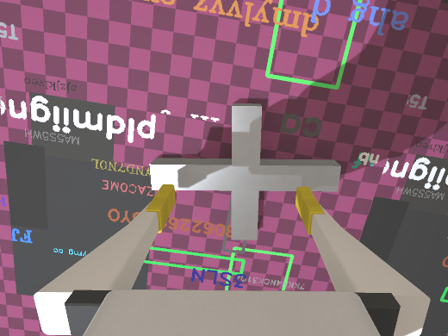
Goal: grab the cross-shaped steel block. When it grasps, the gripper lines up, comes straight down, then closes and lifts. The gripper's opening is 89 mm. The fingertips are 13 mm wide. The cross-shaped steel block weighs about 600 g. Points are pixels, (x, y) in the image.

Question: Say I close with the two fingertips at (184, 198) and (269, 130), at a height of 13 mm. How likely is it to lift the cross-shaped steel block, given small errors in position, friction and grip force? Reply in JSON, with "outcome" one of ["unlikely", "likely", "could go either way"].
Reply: {"outcome": "could go either way"}
